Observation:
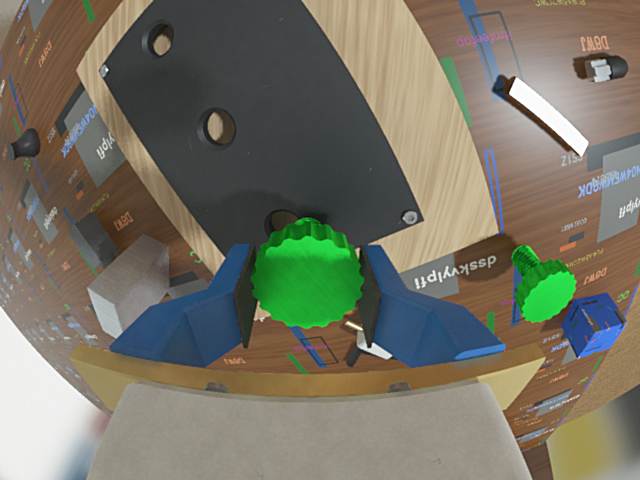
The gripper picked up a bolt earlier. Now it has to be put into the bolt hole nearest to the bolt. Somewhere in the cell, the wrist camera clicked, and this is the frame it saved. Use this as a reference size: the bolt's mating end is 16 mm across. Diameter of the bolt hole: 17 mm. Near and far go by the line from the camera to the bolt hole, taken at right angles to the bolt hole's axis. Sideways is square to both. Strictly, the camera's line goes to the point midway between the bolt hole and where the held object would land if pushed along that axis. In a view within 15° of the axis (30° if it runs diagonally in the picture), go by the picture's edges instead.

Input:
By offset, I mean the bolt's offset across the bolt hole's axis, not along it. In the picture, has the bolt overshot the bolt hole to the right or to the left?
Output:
It has overshot to the right.
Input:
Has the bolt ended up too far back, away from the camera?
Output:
No
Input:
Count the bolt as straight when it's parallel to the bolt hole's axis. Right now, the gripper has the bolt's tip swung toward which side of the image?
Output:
Left
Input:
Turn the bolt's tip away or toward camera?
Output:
toward
